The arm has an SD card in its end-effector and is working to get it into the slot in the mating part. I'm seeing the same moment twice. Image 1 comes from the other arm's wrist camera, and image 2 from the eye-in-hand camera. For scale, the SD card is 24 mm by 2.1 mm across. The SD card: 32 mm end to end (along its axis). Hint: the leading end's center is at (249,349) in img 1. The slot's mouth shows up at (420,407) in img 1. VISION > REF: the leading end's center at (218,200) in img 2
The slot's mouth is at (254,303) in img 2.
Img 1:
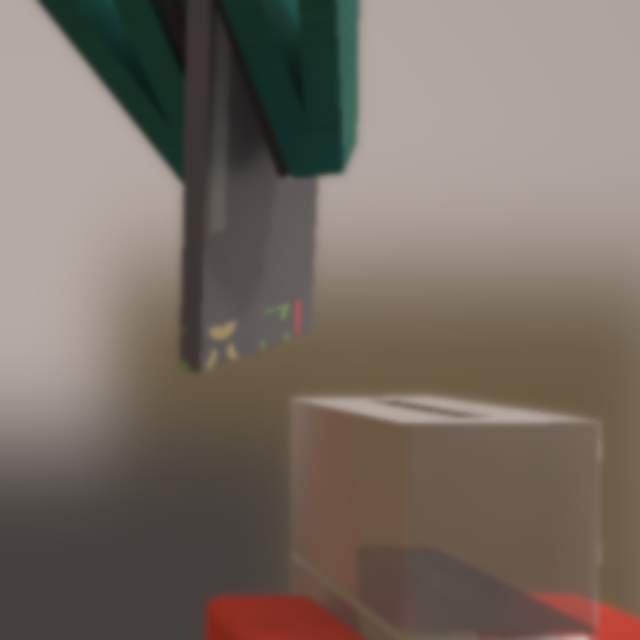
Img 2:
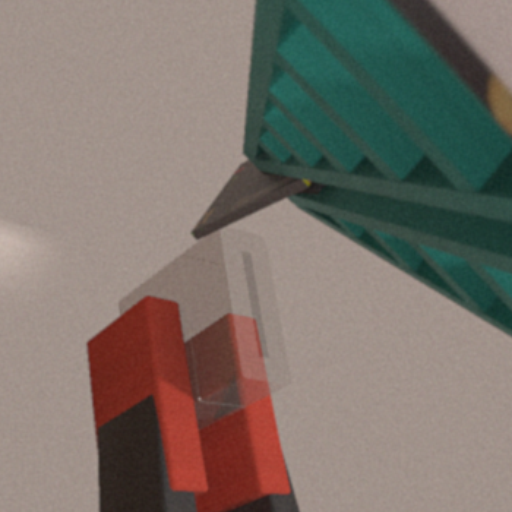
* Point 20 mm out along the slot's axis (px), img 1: (422,150)
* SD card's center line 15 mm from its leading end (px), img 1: (255,187)
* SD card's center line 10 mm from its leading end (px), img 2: (250,184)
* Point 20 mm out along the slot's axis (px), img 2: (321,260)
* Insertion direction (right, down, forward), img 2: [-0.66, 0.50, 0.56]
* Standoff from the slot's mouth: 4.4 mm
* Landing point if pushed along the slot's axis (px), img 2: (206,210)
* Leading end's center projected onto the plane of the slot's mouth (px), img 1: (249,396)
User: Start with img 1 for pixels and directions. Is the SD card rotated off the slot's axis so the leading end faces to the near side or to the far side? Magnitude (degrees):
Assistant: 10 degrees to the far side
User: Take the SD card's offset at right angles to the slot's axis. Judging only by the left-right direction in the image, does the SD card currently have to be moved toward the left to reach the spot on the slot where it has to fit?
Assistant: No
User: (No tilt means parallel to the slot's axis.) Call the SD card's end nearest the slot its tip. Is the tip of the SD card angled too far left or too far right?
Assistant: Too far left
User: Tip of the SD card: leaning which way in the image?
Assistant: Left
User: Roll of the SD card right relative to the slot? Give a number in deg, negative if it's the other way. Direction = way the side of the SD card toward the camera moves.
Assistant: -35
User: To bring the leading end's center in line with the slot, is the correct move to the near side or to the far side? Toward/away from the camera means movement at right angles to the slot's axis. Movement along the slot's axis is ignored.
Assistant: Near side
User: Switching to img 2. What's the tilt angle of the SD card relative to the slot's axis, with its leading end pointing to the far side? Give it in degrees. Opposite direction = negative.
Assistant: 6
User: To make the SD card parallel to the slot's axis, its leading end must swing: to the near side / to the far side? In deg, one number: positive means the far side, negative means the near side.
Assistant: -6
